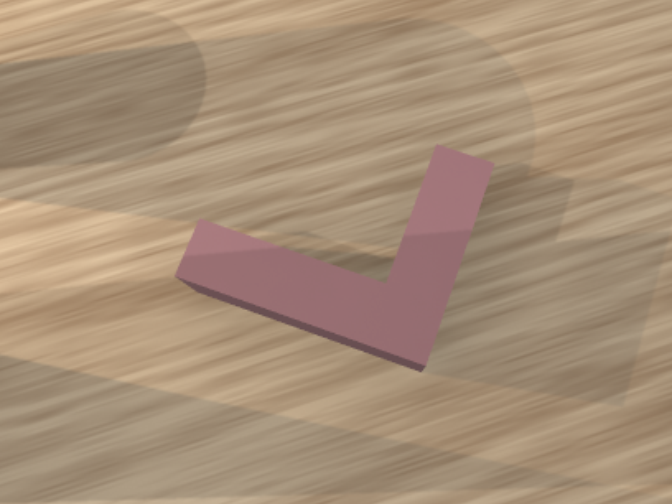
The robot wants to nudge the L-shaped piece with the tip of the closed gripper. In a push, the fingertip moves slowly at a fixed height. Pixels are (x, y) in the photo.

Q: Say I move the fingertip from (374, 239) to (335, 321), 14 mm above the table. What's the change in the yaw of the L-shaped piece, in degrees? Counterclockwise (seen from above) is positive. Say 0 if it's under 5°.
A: 0
